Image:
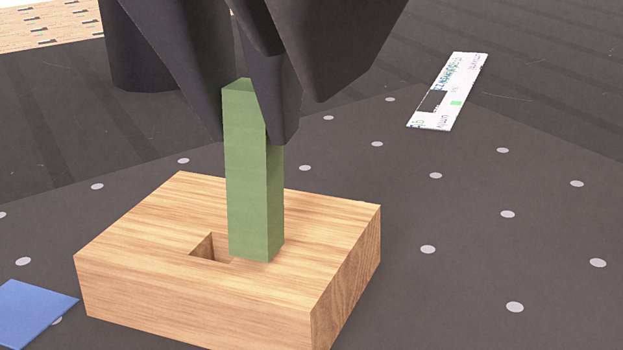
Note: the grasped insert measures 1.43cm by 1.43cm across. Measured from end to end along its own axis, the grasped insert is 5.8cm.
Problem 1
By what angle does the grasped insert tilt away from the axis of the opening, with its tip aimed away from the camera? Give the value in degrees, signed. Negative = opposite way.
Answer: -4

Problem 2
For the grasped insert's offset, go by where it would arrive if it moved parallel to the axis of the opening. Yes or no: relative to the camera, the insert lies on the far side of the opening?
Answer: No

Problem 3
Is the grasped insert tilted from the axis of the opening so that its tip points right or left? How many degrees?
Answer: 3 degrees left

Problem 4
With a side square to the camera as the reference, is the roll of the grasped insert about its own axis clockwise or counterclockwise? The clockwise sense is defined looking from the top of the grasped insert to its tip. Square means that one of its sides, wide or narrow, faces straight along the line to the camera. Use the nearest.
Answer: Clockwise

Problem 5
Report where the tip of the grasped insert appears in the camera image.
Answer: [257, 249]

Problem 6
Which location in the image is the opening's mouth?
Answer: [219, 247]

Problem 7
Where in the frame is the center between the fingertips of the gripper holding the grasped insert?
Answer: [256, 136]

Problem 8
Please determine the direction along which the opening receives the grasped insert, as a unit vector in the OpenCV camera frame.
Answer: [0.04, 0.89, 0.46]

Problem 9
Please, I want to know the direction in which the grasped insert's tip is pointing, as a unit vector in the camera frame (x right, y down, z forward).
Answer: [-0.01, 0.92, 0.38]

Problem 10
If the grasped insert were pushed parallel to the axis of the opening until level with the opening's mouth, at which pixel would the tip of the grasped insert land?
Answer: [257, 256]

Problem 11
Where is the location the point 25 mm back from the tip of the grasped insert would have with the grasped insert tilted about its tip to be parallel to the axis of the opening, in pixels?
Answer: [251, 185]
